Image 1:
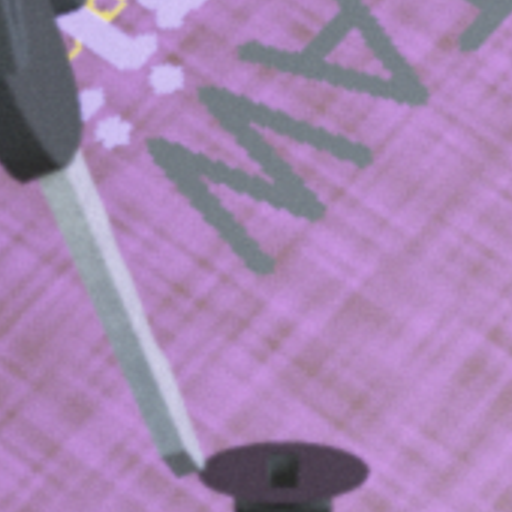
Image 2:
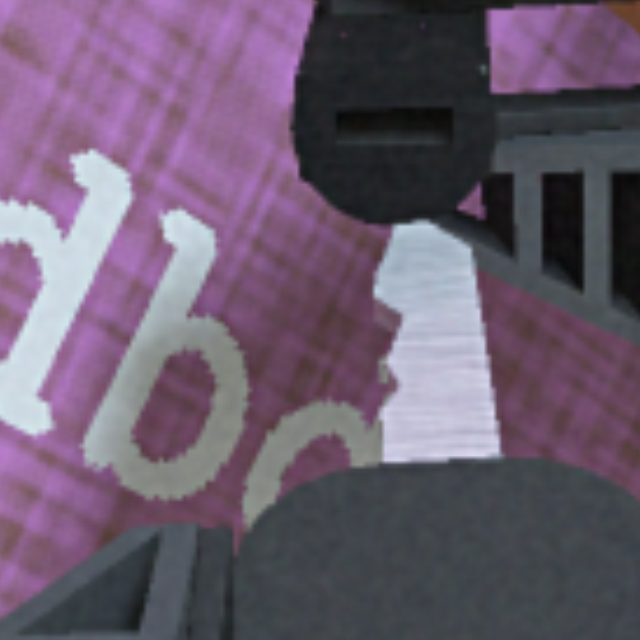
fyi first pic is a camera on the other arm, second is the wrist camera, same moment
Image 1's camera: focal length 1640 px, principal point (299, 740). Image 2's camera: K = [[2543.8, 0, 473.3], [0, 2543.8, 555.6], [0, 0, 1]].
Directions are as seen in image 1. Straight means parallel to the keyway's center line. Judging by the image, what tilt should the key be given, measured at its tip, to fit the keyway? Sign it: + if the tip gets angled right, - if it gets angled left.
-20°

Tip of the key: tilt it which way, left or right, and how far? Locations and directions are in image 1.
20° to the left

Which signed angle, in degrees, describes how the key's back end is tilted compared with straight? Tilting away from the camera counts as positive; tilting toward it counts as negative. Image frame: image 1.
-4°

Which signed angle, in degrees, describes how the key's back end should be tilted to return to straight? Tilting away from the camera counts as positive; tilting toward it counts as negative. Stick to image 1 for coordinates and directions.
+4°

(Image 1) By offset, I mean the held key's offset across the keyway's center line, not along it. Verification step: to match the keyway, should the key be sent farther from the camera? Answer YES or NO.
YES

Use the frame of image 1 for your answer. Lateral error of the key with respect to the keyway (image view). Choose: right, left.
Left
